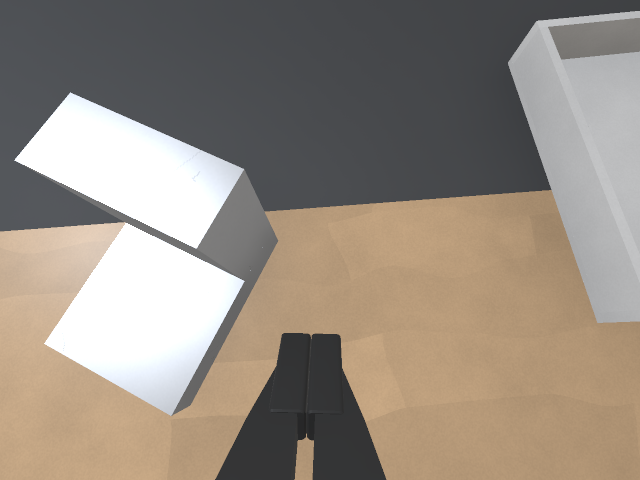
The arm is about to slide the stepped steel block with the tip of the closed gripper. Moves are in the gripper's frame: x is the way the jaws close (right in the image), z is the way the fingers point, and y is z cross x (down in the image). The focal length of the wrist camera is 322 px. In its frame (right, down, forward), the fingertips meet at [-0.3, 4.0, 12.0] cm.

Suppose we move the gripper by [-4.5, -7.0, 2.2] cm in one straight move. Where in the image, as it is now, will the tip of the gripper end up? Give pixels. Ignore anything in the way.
[180, 141]

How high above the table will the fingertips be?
4.3 cm

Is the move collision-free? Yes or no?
No

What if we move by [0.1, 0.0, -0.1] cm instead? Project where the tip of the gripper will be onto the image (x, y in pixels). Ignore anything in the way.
[315, 347]

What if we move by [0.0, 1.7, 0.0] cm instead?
[311, 378]

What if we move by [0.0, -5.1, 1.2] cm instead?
[312, 206]
